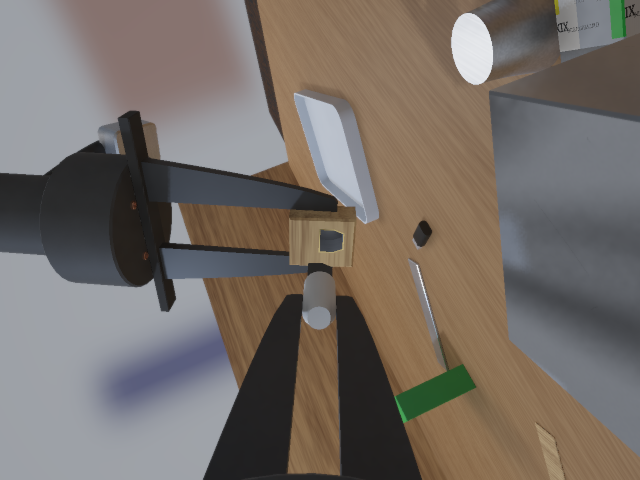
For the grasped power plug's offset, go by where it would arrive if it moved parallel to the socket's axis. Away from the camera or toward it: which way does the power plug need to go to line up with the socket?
toward
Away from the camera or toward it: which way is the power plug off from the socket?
away
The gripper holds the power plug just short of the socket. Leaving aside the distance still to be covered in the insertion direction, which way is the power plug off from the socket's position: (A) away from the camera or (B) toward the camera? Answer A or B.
A
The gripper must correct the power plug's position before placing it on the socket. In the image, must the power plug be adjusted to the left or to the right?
To the right
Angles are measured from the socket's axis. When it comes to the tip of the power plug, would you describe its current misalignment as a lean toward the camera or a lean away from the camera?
Away
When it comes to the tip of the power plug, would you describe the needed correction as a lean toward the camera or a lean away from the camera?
Toward
